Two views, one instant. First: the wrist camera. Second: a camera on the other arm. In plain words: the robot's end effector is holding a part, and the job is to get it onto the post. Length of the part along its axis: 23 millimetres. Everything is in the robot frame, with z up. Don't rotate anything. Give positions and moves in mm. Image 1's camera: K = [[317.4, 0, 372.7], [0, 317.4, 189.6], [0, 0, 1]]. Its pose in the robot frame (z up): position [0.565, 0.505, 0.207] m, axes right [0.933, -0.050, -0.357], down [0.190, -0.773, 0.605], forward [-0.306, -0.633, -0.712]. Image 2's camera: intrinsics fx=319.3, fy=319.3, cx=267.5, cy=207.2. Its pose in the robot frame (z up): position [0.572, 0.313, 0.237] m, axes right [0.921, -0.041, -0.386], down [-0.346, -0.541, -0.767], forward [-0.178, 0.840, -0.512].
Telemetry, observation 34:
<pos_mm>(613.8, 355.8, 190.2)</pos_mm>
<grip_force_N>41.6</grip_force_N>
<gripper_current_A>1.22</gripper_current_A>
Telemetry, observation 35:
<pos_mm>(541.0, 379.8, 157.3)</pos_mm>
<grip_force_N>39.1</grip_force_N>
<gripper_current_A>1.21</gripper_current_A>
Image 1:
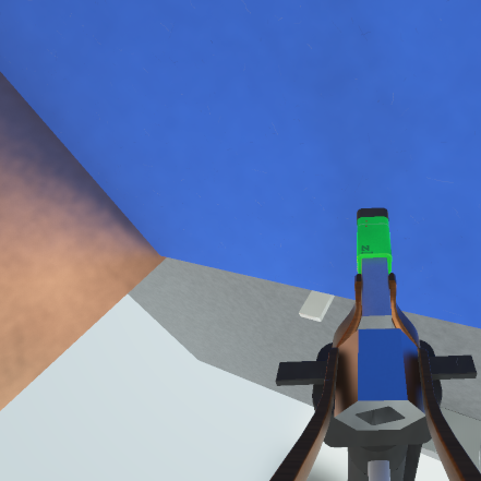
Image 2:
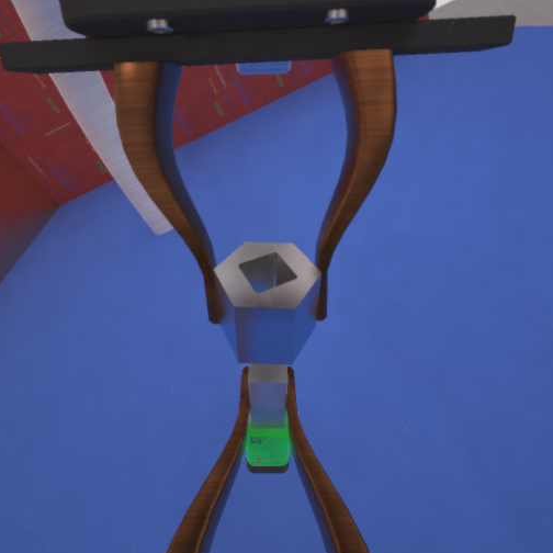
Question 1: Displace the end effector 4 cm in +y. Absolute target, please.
(541.0, 419.8, 157.3)
